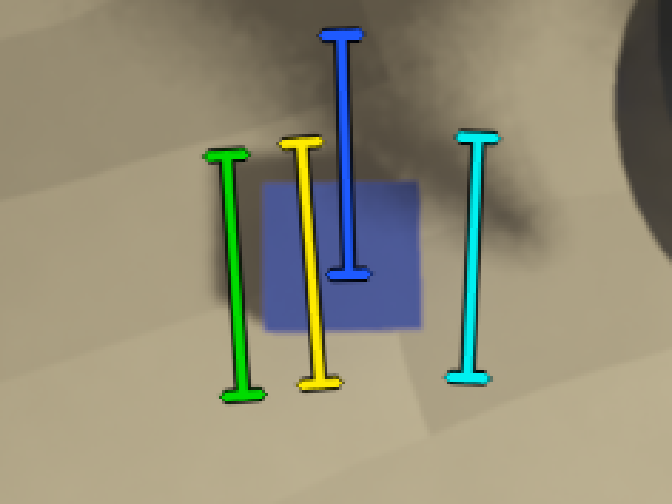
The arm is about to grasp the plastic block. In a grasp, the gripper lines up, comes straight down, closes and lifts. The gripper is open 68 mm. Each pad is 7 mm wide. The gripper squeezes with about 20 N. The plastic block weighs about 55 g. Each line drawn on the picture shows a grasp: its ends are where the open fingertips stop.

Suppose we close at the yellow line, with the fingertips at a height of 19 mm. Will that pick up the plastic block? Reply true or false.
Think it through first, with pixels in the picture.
Open fingertips: [301, 142] and [319, 383]
Way in: clear.
The fingers overlap it by 17 mm from their tips.
Width at the pads: 40 mm
Once gripped, the pads press on it head-on.
Weight: about 55 g
Center of mass: [346, 260], 10 mm horizontally from the middle of where it's gripped
The pads can hold that.
Answer: true
